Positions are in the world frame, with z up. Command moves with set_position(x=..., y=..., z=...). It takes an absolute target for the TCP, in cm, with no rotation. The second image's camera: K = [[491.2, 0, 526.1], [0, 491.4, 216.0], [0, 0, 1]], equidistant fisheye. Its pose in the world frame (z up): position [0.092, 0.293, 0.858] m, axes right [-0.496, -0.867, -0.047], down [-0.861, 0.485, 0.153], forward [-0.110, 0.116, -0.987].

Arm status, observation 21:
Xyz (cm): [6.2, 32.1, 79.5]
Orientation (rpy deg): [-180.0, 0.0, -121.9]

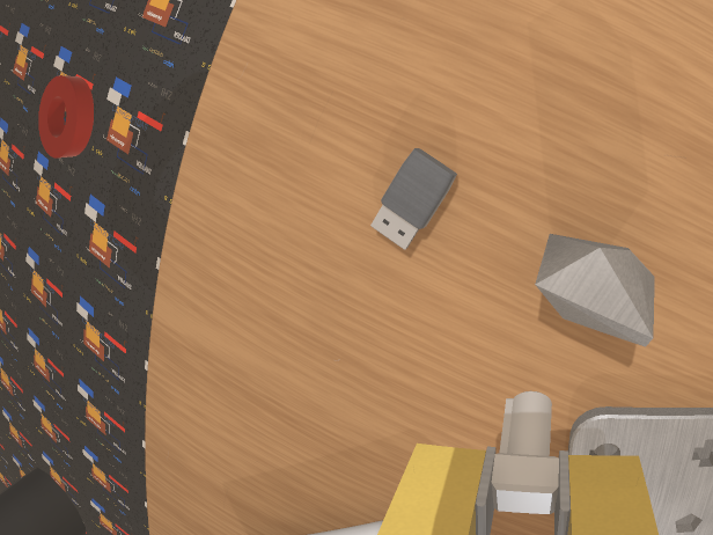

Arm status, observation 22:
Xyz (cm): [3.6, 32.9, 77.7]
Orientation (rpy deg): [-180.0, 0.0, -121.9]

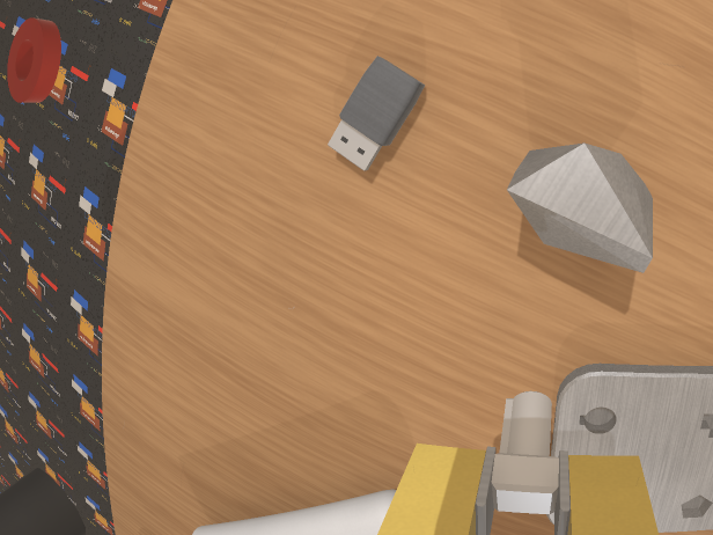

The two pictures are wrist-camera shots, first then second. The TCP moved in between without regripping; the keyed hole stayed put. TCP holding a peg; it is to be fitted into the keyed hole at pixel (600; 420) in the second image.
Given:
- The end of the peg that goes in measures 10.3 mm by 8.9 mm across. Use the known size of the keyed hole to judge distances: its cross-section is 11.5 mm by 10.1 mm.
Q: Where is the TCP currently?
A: [3.6, 32.9, 77.7]
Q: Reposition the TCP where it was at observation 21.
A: set_position(x=6.2, y=32.1, z=79.5)
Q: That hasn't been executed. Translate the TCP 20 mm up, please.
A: set_position(x=3.6, y=32.9, z=79.7)
